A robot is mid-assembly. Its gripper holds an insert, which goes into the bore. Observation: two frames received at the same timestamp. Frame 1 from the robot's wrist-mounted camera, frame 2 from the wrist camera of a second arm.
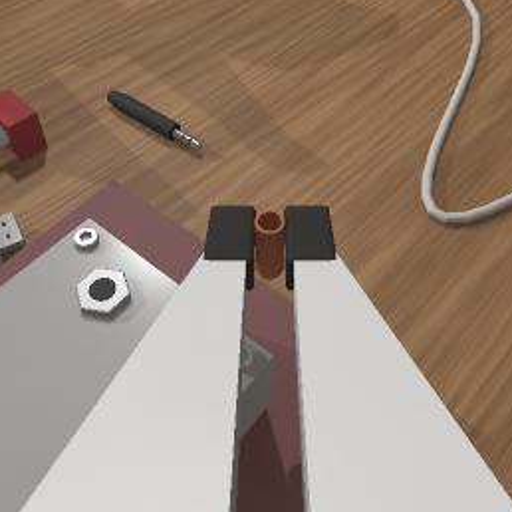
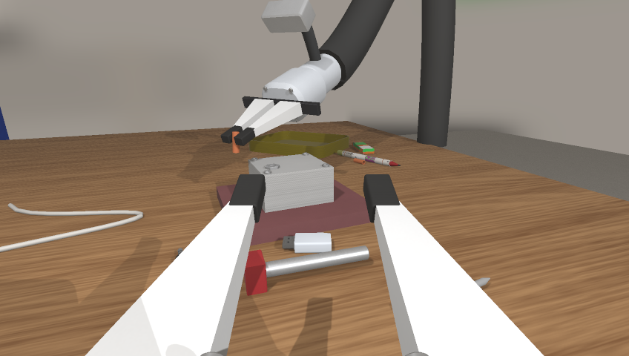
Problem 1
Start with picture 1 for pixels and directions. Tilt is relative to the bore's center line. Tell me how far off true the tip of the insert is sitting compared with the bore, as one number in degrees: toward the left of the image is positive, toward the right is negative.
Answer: -4°
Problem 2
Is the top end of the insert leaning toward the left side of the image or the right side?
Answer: Left side
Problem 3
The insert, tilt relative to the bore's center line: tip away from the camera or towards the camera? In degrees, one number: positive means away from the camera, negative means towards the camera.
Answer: 2
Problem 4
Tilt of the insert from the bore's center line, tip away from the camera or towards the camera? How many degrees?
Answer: 2° away
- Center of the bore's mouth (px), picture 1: (102, 289)
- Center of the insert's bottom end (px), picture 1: (269, 267)
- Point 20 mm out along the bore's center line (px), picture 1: (87, 242)
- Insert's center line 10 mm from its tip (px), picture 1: (269, 245)
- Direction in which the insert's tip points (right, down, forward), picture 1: [0.00, 0.59, 0.81]
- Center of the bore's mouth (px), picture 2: (272, 165)
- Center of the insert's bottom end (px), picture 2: (236, 152)
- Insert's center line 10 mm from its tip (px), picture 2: (235, 141)
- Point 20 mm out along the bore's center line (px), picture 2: (271, 143)
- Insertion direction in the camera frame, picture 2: [0.02, 0.96, 0.28]
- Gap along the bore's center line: 9 mm
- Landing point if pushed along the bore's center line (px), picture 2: (236, 161)
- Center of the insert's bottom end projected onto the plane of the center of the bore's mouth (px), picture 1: (268, 286)
